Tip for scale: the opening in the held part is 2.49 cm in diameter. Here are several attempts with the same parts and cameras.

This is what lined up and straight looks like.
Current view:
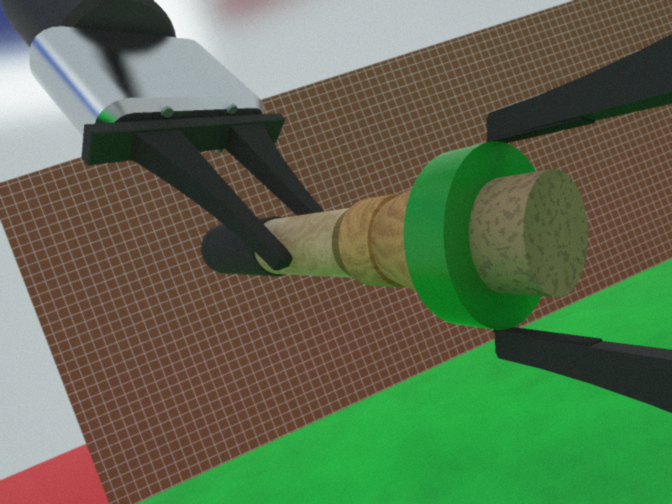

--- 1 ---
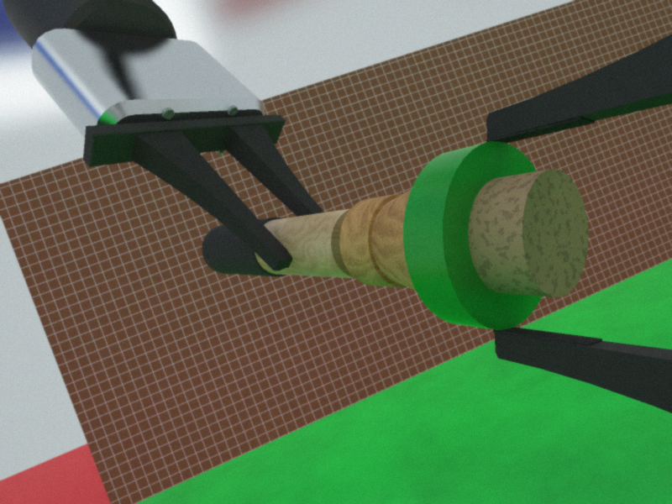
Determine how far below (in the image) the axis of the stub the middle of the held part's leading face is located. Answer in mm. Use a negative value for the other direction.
-0.1
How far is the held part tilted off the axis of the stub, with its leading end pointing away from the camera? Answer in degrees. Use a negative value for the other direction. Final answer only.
0
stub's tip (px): [359, 243]

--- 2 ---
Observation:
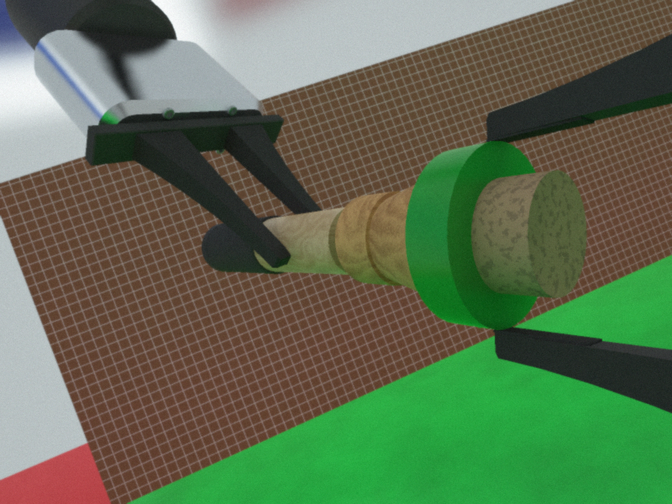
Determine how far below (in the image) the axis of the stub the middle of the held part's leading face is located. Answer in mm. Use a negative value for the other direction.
-0.2
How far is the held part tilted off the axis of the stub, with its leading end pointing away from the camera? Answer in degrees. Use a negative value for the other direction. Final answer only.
-2
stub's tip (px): [356, 240]

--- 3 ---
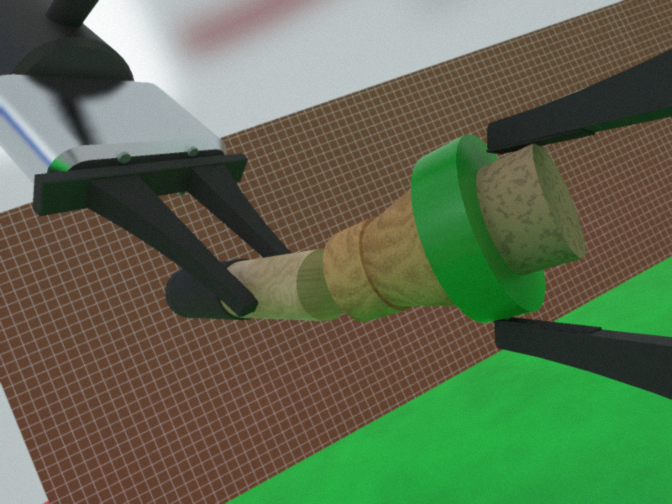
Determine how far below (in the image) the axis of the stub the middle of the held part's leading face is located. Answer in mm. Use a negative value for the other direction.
-2.1
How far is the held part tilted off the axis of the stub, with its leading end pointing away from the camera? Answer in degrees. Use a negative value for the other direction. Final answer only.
-10
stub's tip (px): [326, 284]

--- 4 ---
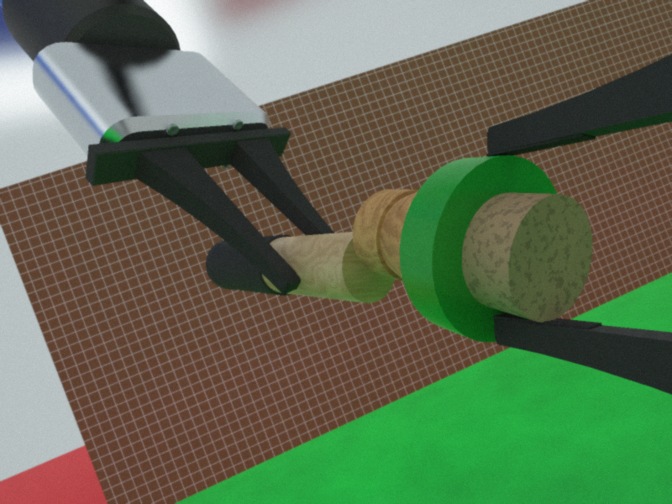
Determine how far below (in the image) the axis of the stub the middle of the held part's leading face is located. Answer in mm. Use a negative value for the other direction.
-11.4
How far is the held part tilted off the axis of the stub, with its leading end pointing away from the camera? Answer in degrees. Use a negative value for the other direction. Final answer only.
8
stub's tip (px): [370, 266]

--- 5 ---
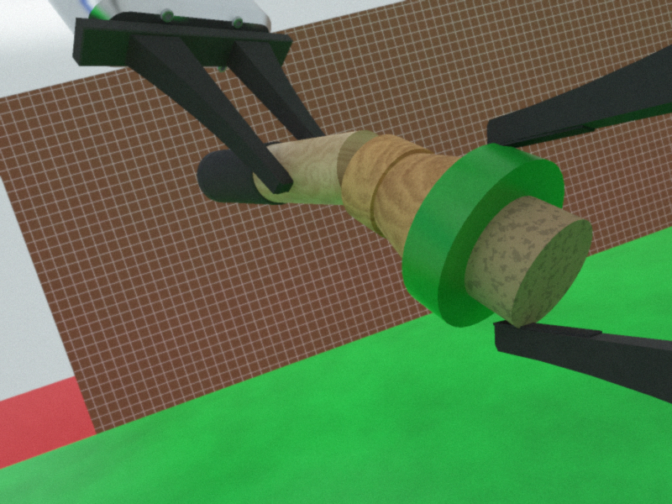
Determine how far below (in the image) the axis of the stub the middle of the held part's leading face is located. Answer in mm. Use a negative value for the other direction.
3.4
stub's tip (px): [366, 168]

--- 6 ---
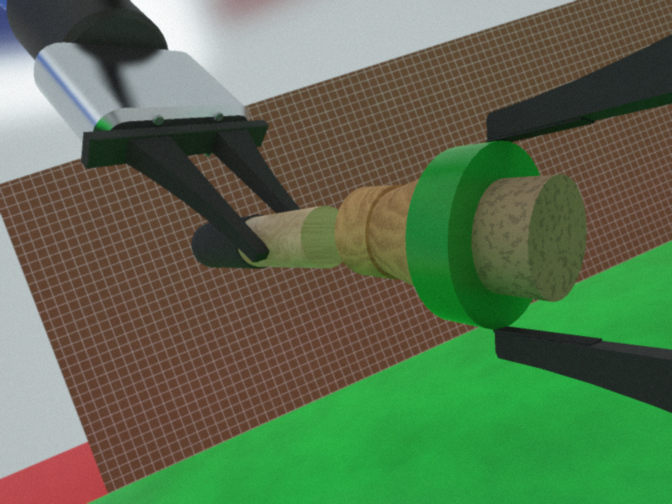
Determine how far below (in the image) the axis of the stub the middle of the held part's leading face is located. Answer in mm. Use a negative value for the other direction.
-1.1
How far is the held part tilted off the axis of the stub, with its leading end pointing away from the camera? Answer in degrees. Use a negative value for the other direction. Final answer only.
-2
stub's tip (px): [327, 237]

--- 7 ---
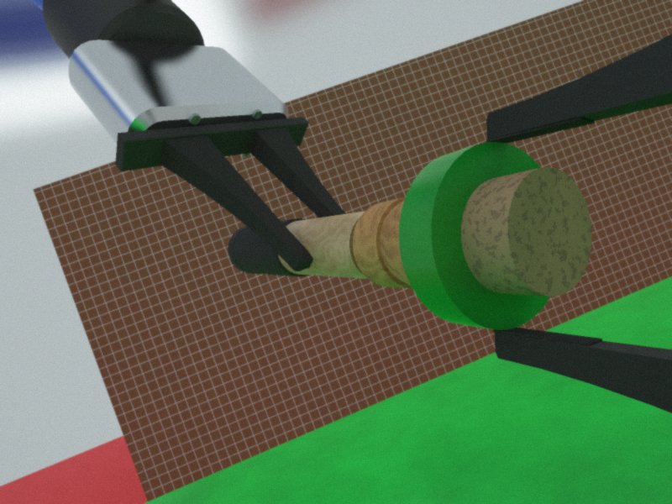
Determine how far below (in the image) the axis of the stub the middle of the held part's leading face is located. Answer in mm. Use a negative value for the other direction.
0.1
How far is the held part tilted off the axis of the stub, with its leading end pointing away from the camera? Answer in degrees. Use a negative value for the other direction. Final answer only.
4
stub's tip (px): [377, 244]
